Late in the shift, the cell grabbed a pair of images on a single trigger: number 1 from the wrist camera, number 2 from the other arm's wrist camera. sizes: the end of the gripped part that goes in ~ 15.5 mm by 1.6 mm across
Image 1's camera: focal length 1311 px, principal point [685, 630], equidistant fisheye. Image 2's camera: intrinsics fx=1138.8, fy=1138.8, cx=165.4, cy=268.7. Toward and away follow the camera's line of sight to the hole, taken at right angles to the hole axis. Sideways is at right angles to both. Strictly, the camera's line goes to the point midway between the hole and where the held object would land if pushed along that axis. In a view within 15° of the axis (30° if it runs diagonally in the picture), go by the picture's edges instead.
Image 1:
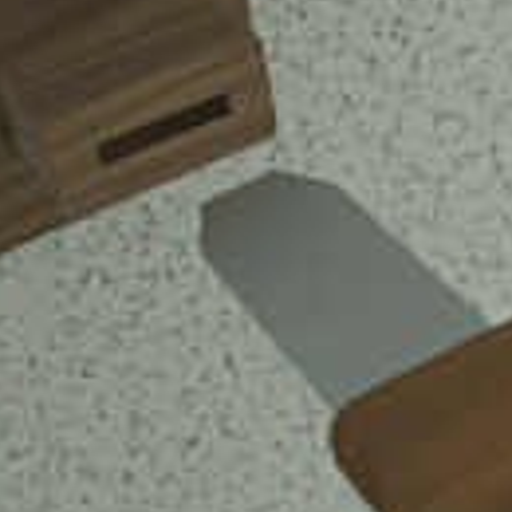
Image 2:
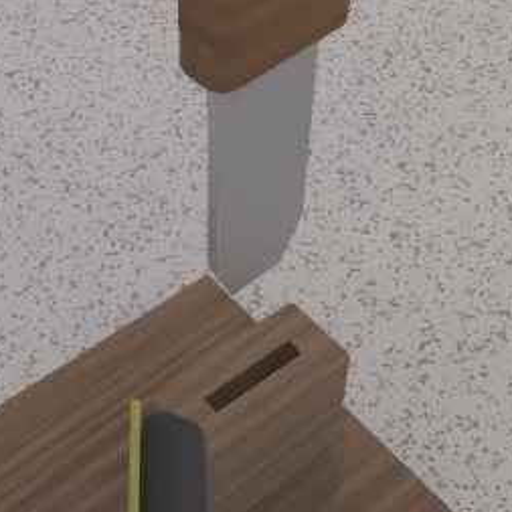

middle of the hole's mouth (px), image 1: [165, 128]
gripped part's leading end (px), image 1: [239, 189]
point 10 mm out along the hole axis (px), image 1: [195, 160]
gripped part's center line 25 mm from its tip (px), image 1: [346, 299]
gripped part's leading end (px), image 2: [254, 277]
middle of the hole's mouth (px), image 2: [253, 375]
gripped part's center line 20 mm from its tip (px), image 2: [258, 176]
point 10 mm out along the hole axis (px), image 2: [255, 337]
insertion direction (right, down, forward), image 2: [0.03, 0.63, 0.78]
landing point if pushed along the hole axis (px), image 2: [250, 366]
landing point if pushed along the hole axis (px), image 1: [167, 115]
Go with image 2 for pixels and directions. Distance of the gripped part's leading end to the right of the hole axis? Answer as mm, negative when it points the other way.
-0.5
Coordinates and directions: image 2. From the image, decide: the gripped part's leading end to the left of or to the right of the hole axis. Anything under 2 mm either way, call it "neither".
neither
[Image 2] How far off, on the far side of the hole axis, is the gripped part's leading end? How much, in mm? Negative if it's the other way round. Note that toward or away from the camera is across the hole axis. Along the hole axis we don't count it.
1.6
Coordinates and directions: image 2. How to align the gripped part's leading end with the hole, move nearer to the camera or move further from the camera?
nearer
